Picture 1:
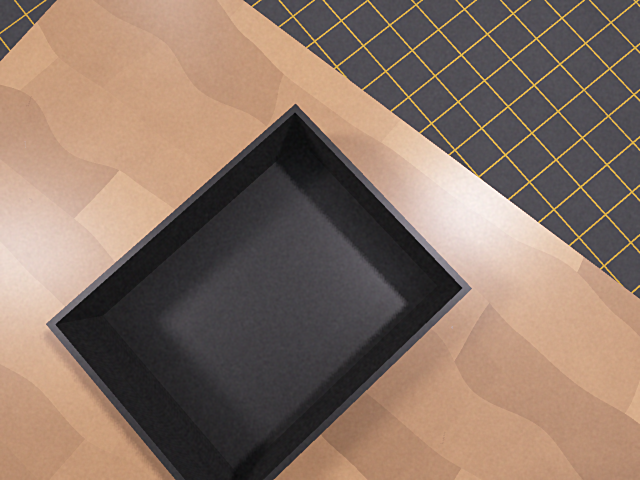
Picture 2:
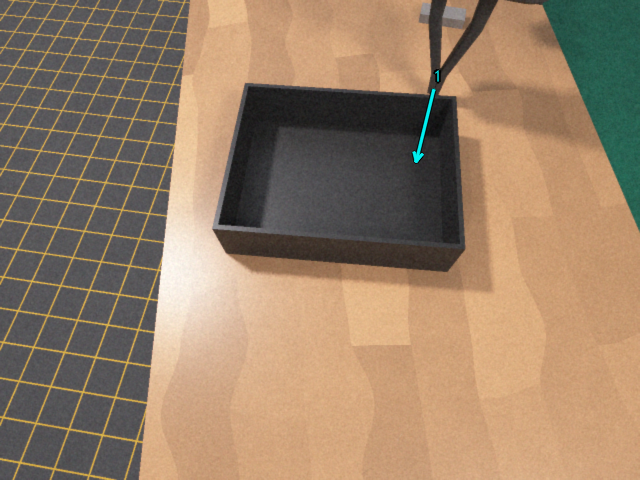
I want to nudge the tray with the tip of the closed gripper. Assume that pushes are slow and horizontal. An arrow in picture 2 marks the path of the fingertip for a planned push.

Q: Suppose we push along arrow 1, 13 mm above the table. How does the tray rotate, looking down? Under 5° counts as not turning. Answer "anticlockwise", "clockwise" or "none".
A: clockwise
